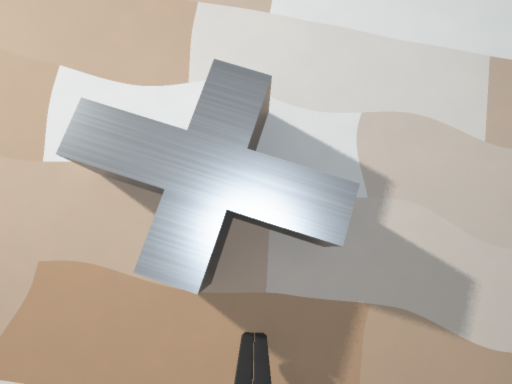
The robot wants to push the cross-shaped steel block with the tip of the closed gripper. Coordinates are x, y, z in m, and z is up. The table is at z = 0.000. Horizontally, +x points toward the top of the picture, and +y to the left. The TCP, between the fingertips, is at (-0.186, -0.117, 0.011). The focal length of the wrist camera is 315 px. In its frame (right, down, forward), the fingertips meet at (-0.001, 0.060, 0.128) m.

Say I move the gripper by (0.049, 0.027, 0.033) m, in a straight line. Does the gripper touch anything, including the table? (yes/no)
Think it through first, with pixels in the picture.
Path of the gripper's tip: (254, 338) to (172, 211)
Height above the table: 0.011 m to 0.043 m
After 0.031 m, a finger hits the cross-shaped steel block at (204, 277).
Answer: yes

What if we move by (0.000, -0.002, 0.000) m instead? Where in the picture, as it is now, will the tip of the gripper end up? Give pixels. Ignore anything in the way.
(259, 338)

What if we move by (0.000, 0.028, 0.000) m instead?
(185, 338)
